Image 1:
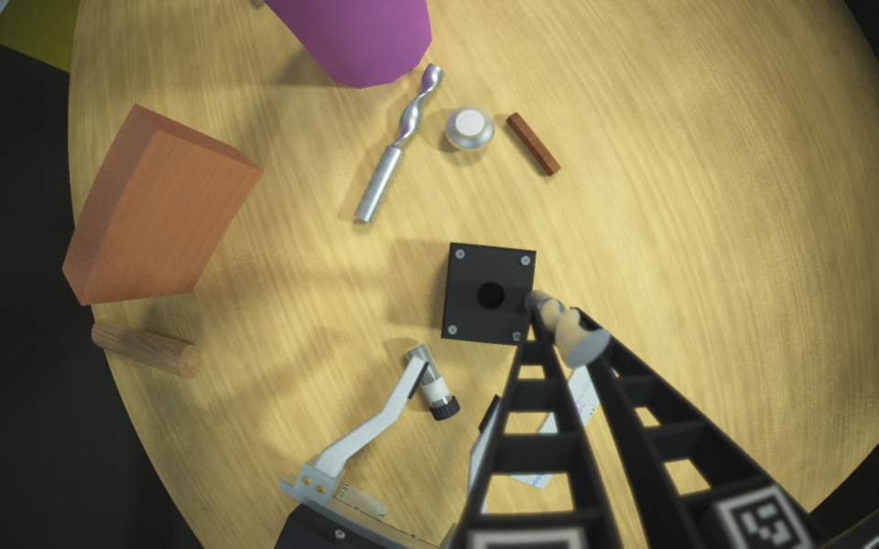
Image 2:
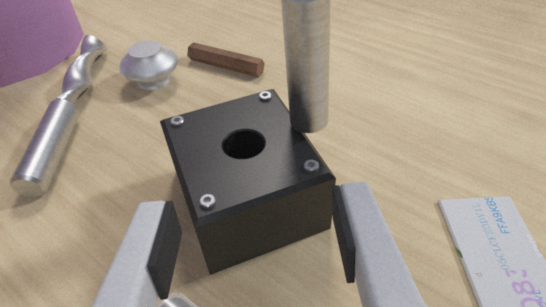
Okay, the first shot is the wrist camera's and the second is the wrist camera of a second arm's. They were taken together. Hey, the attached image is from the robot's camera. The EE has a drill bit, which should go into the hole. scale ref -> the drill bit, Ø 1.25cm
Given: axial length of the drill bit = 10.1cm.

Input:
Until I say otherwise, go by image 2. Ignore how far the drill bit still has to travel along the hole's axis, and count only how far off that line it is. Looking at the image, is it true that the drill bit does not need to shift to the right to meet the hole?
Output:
Yes

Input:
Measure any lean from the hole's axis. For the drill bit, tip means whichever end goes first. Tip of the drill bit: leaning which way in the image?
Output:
Right

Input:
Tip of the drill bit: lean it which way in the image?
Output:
Left

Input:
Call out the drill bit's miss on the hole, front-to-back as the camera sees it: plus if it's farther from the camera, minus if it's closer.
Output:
+7.4 mm

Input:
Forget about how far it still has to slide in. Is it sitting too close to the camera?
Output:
No
